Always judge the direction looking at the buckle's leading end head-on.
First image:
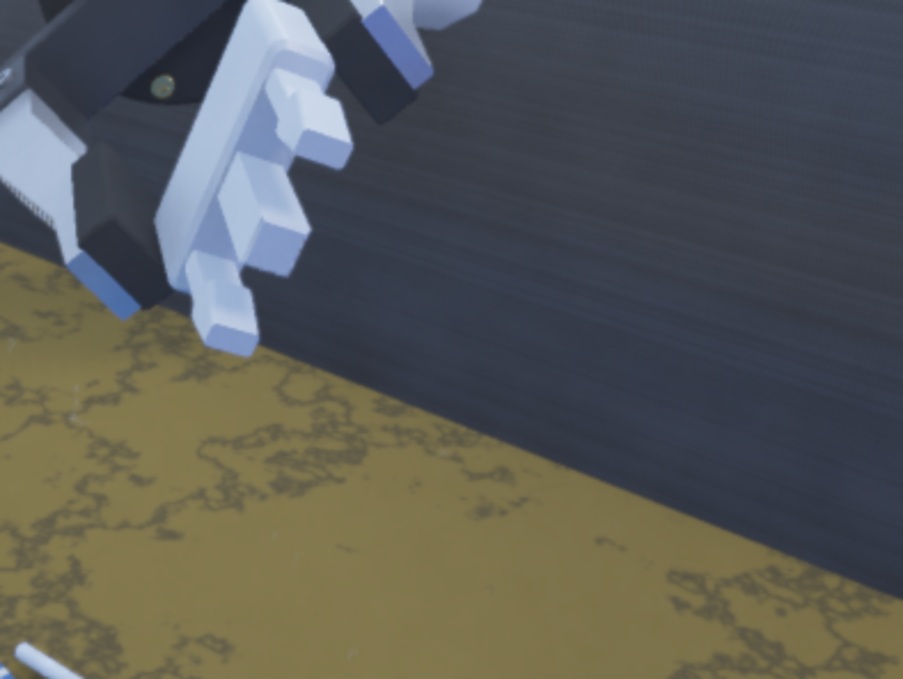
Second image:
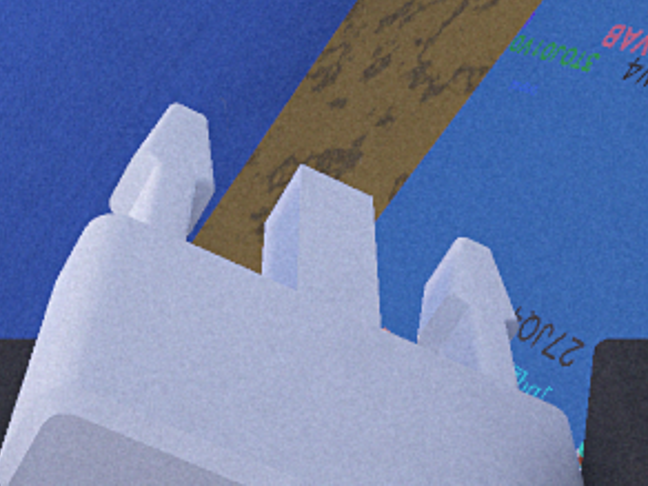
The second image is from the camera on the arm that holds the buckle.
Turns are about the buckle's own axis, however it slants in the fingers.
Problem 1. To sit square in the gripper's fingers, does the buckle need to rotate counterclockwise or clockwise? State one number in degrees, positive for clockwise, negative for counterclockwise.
28

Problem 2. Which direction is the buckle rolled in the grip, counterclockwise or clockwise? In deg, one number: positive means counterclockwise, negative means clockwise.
28
